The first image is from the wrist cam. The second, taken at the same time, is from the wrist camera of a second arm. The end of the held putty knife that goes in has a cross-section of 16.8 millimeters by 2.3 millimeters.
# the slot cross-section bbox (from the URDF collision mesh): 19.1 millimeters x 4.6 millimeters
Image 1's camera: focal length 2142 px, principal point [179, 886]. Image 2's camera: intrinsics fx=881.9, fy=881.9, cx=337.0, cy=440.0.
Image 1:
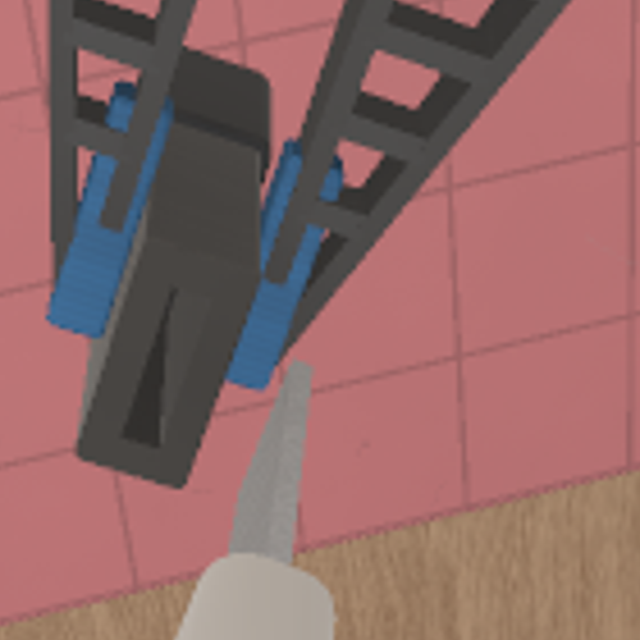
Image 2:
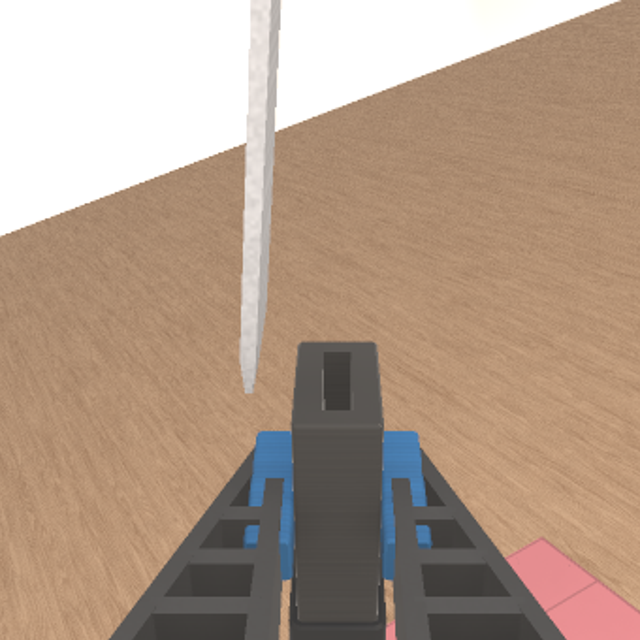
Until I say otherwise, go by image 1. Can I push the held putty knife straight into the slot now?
Not yet. Swing the held putty knife's rear end 4° to the right and 6° away from the viewer, pivoting on its tip. Shift the held putty knife 1.28 cm to the left and 0.39 cm toward the viewer. Then slide it straight in.
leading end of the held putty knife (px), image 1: [278, 406]
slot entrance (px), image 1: [165, 369]
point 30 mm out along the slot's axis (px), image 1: [156, 497]
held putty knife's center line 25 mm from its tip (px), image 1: [266, 490]
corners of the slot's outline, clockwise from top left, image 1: [172, 286], [212, 299], [158, 449], [120, 437]
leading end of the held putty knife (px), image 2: [252, 377]
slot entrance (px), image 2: [337, 379]
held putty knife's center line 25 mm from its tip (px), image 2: [258, 226]
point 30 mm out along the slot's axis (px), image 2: [337, 188]
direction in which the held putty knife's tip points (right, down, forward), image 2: [-0.09, 0.80, 0.59]
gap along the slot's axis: 0.05 cm
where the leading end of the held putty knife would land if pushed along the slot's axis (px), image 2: [252, 380]
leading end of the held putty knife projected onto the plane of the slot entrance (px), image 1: [278, 404]
